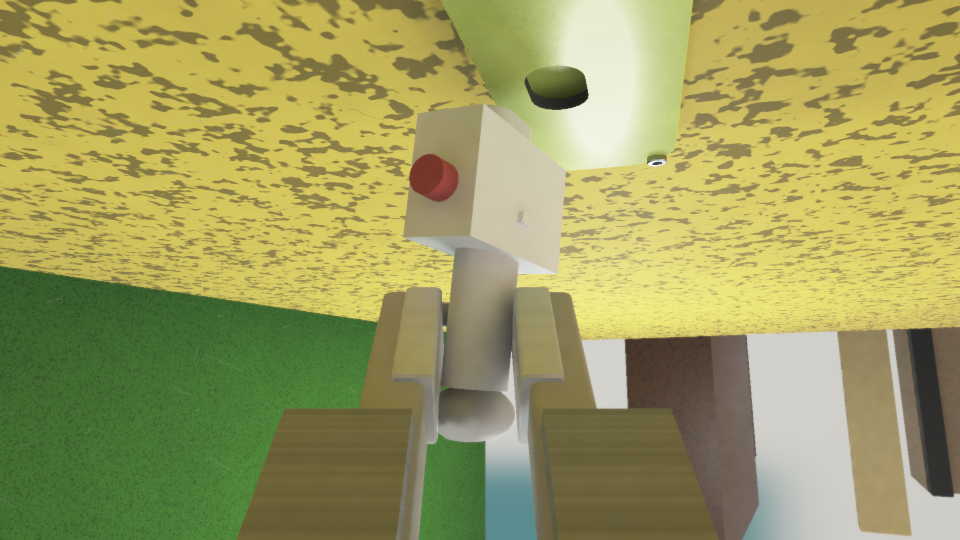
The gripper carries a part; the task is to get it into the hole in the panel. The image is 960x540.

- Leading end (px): (501, 120)
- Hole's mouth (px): (557, 89)
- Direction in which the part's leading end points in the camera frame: [0.10, -0.98, 0.16]
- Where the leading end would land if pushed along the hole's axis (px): (500, 97)
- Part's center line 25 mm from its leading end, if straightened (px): (501, 217)
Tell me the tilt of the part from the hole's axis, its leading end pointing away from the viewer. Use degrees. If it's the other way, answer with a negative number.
-1
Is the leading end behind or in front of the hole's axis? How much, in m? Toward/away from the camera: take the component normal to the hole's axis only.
0.003 m behind
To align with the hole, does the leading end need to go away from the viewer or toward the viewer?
Toward
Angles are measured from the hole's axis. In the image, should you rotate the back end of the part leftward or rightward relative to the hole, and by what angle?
Rightward, 6°
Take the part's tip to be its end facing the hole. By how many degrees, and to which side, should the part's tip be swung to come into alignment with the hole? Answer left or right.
6 degrees, left
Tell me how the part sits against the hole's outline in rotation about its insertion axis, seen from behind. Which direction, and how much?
Counterclockwise, 15 degrees
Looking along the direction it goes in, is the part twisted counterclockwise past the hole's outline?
Yes.
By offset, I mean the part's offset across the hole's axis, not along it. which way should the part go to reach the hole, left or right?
right
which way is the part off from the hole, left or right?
left
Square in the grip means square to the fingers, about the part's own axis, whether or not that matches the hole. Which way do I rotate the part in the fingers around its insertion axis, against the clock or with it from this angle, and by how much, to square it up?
With the clock, 30°
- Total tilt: 6°
